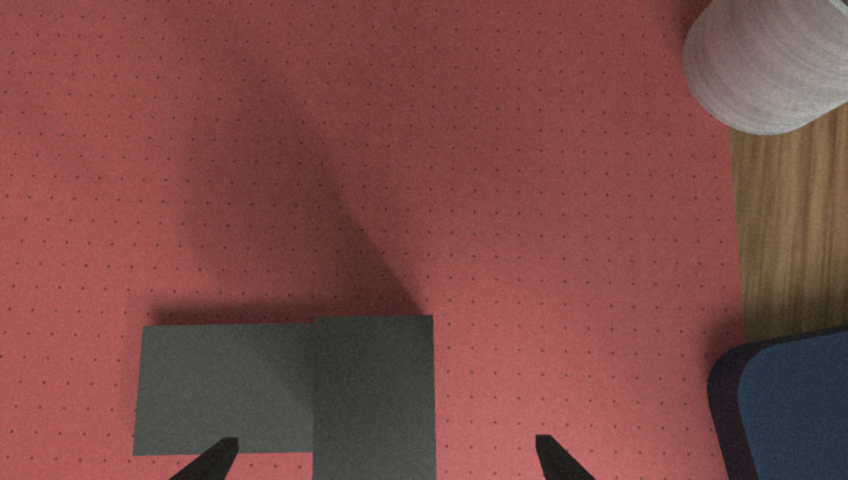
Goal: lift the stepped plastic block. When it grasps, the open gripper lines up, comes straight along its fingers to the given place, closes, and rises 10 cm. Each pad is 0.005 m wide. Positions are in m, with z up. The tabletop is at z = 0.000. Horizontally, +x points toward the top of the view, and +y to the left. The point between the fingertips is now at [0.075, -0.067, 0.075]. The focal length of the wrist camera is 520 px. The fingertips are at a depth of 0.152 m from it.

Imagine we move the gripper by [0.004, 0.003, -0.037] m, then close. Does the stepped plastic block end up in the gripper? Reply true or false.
true

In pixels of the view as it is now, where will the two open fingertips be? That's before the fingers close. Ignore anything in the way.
[266, 412] and [505, 409]
